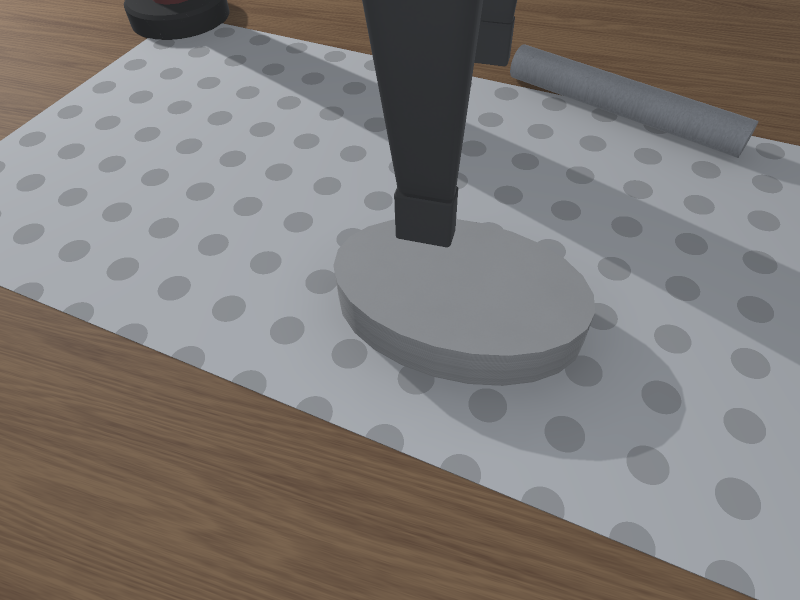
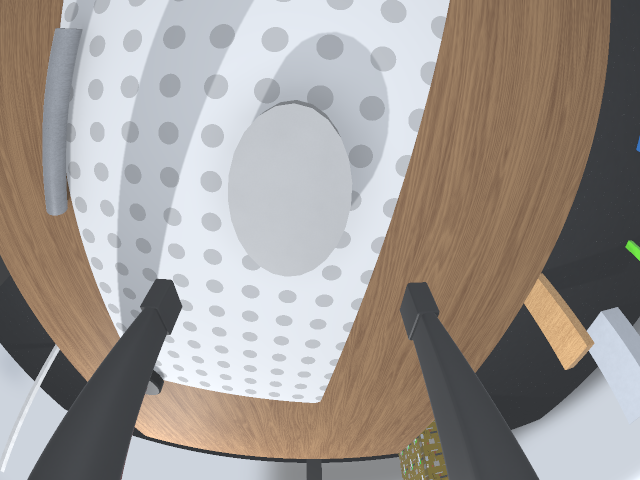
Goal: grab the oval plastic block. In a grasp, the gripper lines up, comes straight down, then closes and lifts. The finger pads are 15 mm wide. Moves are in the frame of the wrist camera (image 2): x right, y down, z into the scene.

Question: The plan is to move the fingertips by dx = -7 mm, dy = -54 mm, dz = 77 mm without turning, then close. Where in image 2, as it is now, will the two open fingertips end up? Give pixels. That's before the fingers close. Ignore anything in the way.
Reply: (219, 199) and (362, 200)

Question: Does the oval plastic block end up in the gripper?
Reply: Yes.

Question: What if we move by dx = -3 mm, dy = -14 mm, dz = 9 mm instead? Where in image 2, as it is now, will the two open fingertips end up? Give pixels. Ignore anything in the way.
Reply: (179, 262) and (391, 264)

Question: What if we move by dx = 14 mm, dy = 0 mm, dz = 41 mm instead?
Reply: (231, 282) and (406, 283)
